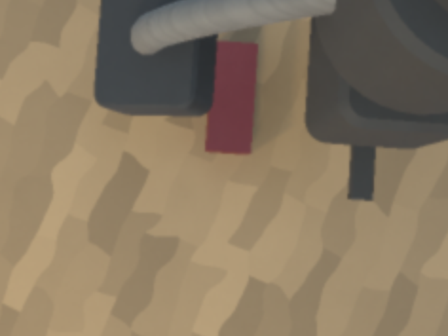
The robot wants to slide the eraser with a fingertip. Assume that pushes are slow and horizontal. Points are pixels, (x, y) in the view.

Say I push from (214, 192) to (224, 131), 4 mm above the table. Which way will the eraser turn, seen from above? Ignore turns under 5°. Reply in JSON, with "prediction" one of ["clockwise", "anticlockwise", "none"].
{"prediction": "none"}
